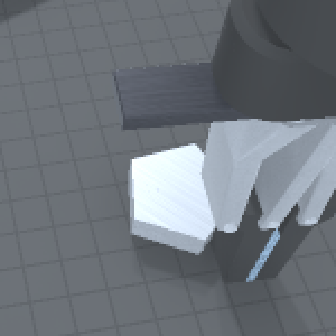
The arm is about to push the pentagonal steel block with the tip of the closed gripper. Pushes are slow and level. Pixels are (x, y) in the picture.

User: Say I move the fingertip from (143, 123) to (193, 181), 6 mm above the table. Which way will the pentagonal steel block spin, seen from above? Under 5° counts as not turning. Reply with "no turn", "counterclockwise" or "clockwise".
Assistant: clockwise
